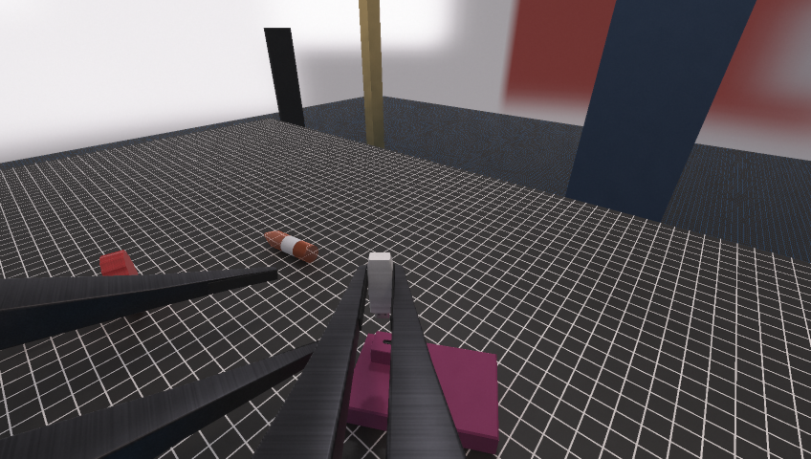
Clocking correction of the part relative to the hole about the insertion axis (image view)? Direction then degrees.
CW 12 deg

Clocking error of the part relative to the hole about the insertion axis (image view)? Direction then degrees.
CCW 12 deg

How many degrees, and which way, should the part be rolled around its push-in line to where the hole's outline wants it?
12° clockwise.

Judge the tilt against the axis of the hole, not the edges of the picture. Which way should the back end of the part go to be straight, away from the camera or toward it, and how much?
Away from the camera, 4 degrees.

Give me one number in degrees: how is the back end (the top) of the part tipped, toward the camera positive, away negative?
+4°

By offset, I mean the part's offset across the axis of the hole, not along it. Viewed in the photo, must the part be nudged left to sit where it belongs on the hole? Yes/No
No

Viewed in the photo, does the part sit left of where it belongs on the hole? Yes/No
Yes

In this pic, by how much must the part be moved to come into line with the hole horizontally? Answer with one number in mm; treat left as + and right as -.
-4 mm

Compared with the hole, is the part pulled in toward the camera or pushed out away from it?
Pulled in

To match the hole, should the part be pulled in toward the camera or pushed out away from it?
Pushed out
